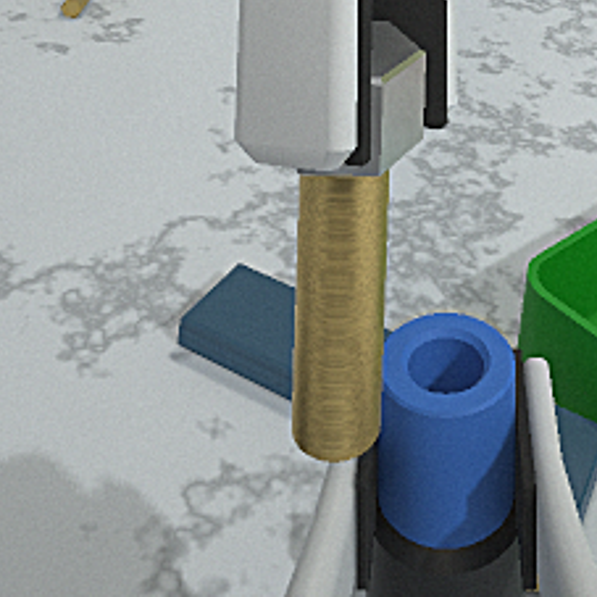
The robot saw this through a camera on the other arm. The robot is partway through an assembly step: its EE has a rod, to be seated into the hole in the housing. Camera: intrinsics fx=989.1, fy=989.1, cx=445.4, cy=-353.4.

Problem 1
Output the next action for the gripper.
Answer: Swing the rod's rear end 2° left, pivoting on its leading end. Move the rod 13 mm right and 23 mm away from the camera. Then slide it straight in.
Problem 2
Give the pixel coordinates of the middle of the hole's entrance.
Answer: (445, 359)
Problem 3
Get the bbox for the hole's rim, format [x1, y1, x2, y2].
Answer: [407, 331, 483, 388]
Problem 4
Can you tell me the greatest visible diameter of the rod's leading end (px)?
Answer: 81
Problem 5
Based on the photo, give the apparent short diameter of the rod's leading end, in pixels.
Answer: 66
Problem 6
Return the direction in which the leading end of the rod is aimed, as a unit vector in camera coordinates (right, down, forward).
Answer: [-0.04, 1.00, 0.05]
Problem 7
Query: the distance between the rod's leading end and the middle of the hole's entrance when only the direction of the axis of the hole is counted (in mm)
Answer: 11
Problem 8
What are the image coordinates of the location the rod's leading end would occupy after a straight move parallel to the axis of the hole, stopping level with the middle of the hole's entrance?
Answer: (336, 522)
